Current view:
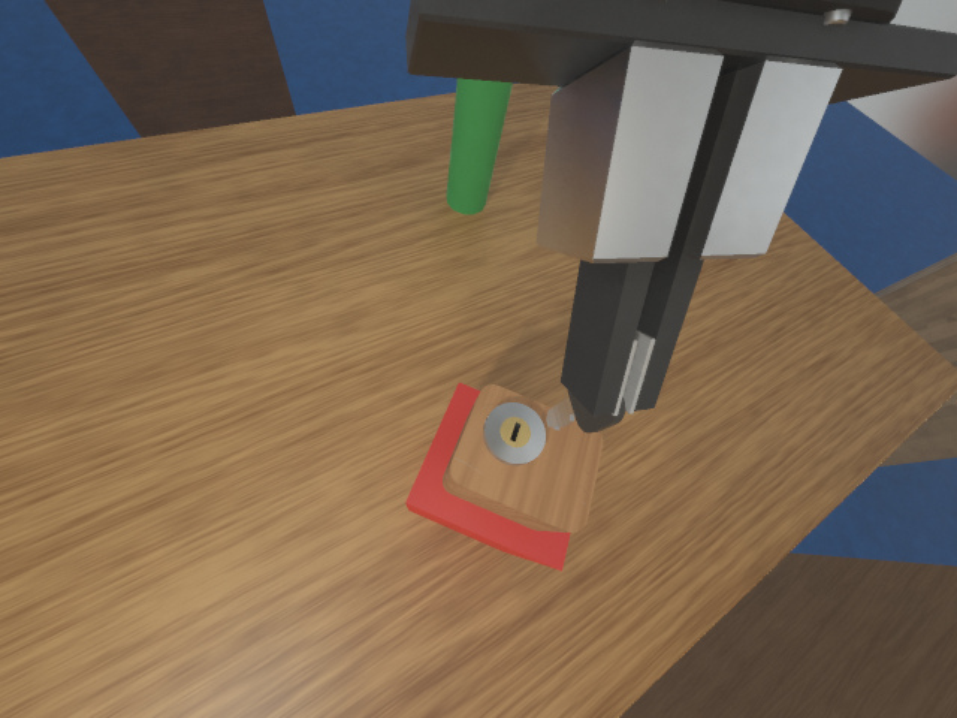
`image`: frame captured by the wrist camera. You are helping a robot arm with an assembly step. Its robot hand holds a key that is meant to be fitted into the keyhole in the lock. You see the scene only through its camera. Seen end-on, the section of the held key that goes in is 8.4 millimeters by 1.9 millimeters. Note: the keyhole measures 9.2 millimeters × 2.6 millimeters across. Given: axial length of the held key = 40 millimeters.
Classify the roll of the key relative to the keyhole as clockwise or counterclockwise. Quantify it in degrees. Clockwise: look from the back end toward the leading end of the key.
31 degrees counterclockwise
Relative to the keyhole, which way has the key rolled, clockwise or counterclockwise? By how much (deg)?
31 degrees counterclockwise
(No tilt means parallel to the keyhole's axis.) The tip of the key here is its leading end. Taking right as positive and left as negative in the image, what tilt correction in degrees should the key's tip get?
5°
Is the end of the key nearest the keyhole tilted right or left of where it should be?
left
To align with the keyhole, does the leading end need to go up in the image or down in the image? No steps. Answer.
Up
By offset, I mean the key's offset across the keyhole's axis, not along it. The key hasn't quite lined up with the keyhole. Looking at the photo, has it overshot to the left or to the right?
It has overshot to the right.
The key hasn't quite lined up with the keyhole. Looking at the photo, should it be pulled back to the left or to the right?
It should be pulled back to the left.
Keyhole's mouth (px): (515, 432)
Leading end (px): (549, 423)
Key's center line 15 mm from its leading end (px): (568, 411)
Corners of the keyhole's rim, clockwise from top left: (515, 422), (521, 424), (515, 442), (509, 439)
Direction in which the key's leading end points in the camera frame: [-0.22, 0.40, 0.89]
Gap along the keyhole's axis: 25.3 mm
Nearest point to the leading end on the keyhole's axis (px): (533, 415)
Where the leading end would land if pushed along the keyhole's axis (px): (528, 438)
